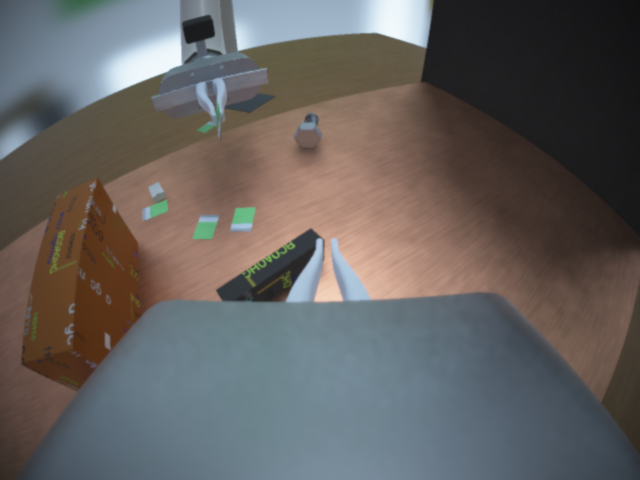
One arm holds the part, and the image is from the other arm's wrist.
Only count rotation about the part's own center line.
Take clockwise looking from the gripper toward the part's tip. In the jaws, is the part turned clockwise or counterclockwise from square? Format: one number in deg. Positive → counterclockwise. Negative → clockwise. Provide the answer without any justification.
15
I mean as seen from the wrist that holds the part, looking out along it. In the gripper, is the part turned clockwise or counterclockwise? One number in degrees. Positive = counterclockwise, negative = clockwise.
15
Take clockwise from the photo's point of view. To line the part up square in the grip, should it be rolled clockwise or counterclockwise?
counterclockwise
